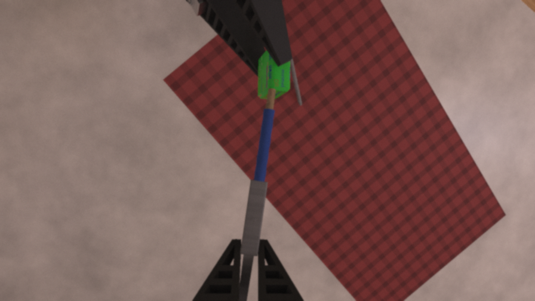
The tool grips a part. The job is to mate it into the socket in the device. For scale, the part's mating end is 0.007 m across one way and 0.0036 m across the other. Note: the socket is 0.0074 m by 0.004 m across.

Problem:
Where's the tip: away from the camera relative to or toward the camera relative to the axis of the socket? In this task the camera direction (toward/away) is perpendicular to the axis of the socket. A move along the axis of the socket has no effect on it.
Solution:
Toward
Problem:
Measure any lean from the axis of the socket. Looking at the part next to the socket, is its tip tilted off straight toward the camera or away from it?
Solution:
Its tip is tilted off away from the camera.
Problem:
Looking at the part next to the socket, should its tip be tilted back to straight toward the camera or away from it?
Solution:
Its tip should be tilted back toward the camera.
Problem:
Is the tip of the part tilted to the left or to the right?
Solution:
The tip is tilted to the right.
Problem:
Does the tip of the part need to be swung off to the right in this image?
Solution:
No.
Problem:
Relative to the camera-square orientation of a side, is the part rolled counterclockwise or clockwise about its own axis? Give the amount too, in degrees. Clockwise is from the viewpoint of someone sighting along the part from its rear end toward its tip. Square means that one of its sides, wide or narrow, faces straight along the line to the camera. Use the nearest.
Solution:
Hard to tell from this view: somewhere between 30° clockwise and 3° counterclockwise. A closer look or another angle would help.
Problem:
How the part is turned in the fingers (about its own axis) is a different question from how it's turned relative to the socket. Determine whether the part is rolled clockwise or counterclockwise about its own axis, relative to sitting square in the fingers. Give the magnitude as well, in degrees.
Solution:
Unclear from this view: probably between 5° clockwise and 28° counterclockwise. A closer look or another angle would help.
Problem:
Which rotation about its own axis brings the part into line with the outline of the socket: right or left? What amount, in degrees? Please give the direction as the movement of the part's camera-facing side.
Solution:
Can't tell exactly from this view: somewhere between 10° left and 23° right. A closer look or another angle would help.
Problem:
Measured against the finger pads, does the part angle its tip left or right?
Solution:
Right
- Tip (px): [271, 90]
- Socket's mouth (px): [272, 95]
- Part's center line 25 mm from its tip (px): [264, 140]
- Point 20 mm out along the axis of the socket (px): [271, 130]
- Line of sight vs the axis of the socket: 77°
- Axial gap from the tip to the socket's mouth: 0.3 cm
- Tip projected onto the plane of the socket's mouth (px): [272, 83]
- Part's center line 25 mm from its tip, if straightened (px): [271, 141]
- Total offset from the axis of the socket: 2.5 cm
